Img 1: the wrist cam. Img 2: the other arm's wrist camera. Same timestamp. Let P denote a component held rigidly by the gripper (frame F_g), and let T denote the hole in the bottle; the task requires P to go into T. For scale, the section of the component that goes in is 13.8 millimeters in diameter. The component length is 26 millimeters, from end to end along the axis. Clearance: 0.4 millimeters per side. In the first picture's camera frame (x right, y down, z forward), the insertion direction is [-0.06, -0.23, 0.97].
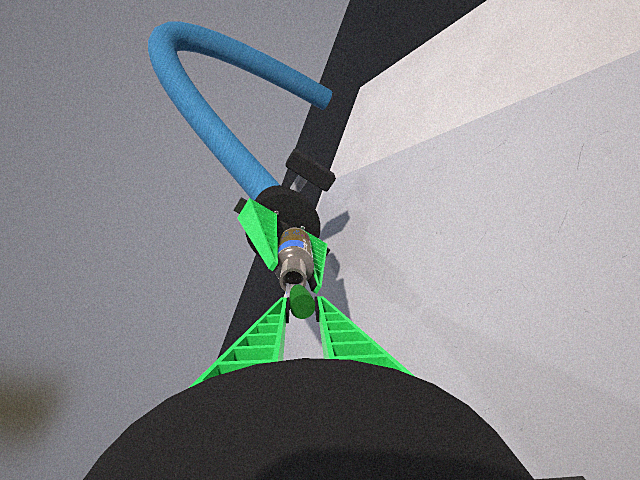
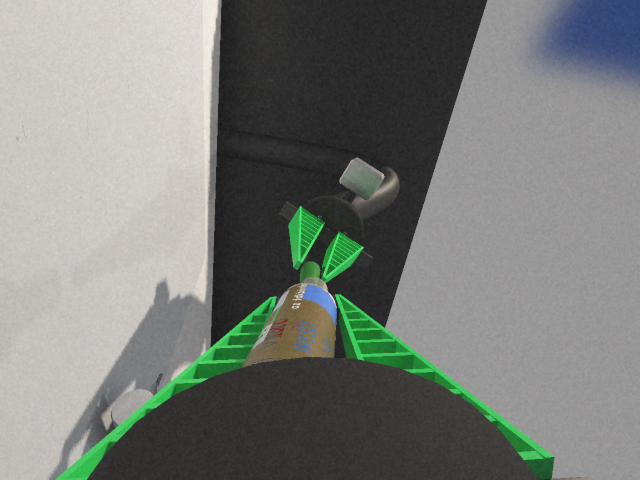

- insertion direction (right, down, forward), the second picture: [-0.08, 0.18, -0.98]
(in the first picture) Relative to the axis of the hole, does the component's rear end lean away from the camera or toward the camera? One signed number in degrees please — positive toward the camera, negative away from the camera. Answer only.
4
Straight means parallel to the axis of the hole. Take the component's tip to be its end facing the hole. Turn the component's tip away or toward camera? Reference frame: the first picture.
toward
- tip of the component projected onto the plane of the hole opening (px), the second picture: (306, 291)
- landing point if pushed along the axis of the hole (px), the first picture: (298, 285)
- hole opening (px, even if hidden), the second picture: (313, 290)
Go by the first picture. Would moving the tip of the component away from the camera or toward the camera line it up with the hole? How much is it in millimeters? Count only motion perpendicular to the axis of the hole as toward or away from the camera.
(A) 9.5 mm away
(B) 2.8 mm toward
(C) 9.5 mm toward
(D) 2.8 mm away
B
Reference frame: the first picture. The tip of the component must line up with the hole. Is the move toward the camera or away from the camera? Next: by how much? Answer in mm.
toward, 2.8 mm
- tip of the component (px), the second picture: (308, 285)
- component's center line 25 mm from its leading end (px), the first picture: (302, 306)
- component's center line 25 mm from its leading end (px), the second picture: (310, 270)
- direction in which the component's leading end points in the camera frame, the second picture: [-0.02, 0.30, -0.95]
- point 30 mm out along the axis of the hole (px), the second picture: (317, 277)
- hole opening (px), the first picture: (293, 281)
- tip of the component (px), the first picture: (298, 292)
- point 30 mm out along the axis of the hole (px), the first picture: (292, 299)
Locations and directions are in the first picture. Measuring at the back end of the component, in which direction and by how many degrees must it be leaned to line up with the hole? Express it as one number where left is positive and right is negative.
+6°
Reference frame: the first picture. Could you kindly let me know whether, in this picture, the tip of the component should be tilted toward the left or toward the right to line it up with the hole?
The tip should be tilted toward the right.
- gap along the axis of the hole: 12.7 mm
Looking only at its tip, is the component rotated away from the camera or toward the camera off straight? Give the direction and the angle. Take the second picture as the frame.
Away from the camera, 6°
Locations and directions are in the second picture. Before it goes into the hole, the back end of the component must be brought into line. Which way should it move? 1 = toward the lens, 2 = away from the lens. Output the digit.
2
